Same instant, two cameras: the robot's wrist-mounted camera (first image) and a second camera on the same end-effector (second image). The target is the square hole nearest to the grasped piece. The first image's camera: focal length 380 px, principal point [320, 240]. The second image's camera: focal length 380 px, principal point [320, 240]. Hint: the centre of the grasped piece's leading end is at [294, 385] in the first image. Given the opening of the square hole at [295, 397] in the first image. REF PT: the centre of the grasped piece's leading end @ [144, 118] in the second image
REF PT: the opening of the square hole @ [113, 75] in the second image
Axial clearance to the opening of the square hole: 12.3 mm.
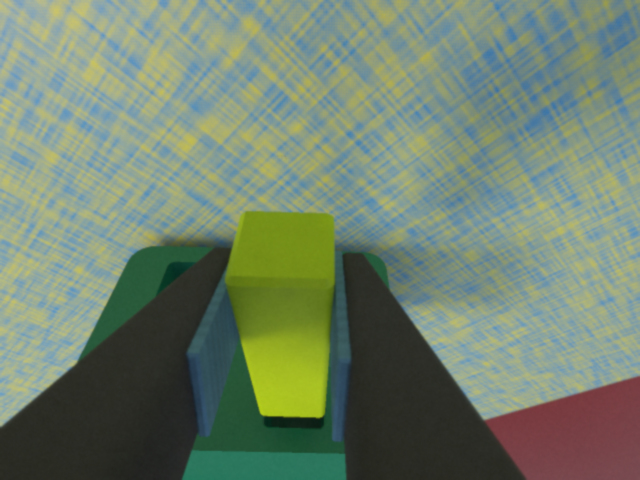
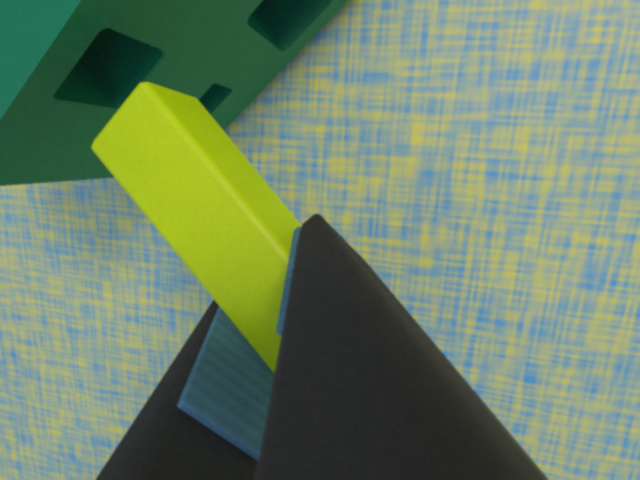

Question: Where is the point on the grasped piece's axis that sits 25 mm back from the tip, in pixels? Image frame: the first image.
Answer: [291, 344]
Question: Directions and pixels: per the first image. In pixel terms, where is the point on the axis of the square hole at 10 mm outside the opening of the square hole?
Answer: [295, 383]
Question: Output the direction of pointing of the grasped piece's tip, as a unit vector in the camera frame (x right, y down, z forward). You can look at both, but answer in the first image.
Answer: [-0.02, 0.69, 0.72]
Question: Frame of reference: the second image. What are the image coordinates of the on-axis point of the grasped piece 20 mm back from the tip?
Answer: [204, 190]
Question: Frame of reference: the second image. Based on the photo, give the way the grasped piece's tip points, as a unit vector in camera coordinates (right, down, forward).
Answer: [-0.64, -0.77, 0.03]
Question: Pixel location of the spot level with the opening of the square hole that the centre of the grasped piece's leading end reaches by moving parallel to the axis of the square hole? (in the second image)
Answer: [107, 73]
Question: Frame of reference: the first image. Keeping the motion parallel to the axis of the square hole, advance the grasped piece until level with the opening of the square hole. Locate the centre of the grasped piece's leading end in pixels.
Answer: [294, 403]
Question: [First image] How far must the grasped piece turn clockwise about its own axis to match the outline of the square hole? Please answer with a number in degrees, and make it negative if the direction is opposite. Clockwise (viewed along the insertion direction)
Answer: -1
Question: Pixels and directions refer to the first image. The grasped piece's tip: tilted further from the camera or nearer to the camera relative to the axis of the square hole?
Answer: further
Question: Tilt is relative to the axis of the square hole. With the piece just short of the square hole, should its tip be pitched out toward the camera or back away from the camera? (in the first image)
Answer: Out toward the camera
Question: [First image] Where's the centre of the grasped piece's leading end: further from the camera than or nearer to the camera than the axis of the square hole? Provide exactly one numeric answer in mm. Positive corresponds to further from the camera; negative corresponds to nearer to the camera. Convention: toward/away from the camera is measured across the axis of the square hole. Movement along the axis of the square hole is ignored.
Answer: -1.9
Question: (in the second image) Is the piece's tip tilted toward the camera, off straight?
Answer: No.
